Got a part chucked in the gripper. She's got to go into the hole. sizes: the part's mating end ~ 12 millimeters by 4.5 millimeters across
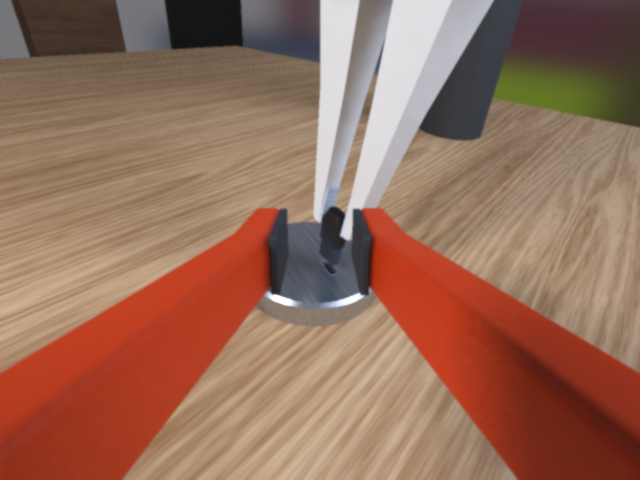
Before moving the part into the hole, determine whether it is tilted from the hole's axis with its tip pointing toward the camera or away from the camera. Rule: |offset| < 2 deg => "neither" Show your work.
If it were straight, the part would be seen about 54° from end-on
It's seen about 48° from end-on
Its top leans 54 - 48 = 6° toward the camera, so its tip points away from the camera
Answer: Away
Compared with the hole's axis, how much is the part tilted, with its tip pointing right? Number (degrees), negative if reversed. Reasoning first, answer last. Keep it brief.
Tip at (328, 258)
30 mm back along its center line: (337, 211)
If it were straight, that would be at (333, 208)
The difference has a component of 3.7 px right
At about 2.09 px/mm, that's 3.7 / 2.09 = 1.8 mm
Its top leans asin(1.8 / 30) = 3° that way, so its tip points left
Answer: -3
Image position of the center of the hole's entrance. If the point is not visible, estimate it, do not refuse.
(329, 267)
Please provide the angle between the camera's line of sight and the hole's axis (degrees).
52 deg
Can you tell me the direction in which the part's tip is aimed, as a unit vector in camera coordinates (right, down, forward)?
[-0.12, 0.77, 0.63]
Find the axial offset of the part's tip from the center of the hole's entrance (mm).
6.0 mm
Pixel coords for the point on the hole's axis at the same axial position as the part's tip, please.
(330, 258)
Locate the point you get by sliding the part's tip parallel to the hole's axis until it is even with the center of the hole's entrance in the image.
(328, 267)
